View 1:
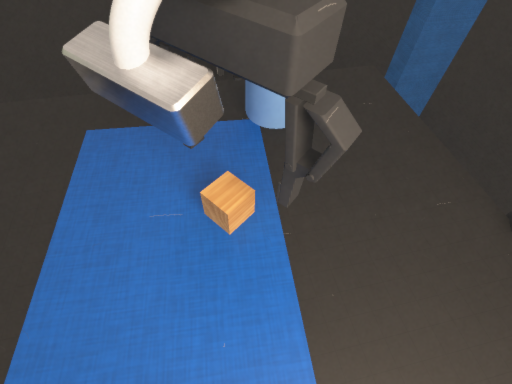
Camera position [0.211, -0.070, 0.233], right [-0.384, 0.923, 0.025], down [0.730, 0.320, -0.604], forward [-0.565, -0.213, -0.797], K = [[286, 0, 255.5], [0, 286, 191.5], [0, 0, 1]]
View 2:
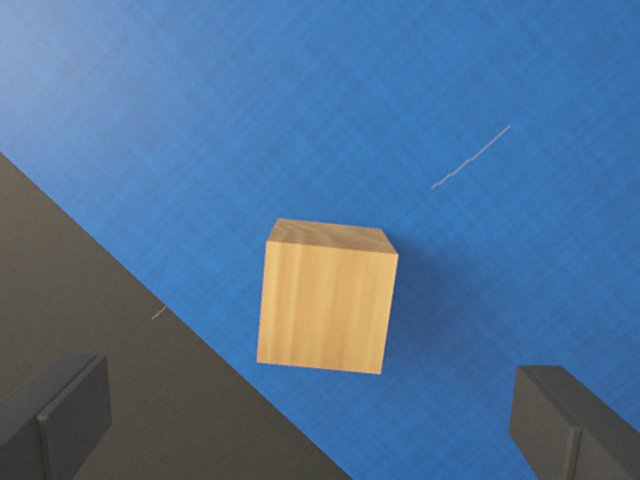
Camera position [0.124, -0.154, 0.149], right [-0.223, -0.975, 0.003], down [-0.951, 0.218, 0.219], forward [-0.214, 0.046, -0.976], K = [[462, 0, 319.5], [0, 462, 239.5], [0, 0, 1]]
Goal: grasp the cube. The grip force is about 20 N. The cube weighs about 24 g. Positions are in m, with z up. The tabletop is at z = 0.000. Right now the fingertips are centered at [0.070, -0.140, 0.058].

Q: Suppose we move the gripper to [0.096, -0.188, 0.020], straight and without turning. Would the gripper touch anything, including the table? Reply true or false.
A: true

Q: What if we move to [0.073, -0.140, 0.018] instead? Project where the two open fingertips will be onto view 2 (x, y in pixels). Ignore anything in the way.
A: [165, 308] and [455, 315]
